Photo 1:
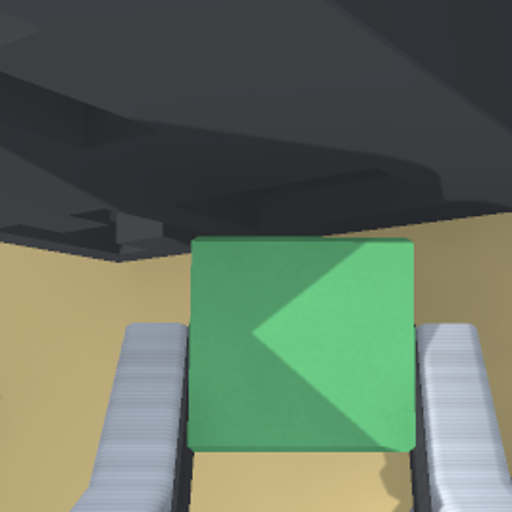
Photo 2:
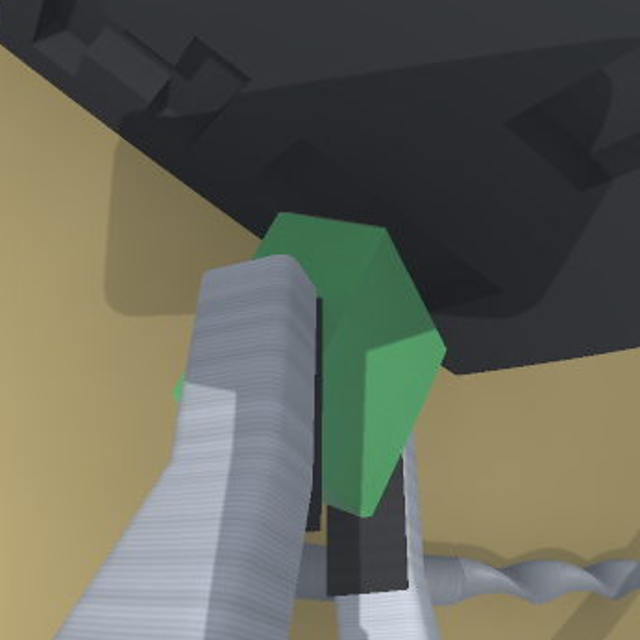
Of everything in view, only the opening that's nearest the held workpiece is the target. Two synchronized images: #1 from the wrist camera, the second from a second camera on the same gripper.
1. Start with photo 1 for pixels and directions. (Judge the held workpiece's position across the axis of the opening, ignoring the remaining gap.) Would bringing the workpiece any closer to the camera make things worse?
Yes
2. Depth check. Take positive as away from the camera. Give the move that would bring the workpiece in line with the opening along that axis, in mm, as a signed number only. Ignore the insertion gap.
+5
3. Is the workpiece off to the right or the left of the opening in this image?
The left
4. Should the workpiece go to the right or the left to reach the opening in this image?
The right
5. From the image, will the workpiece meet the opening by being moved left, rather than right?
No
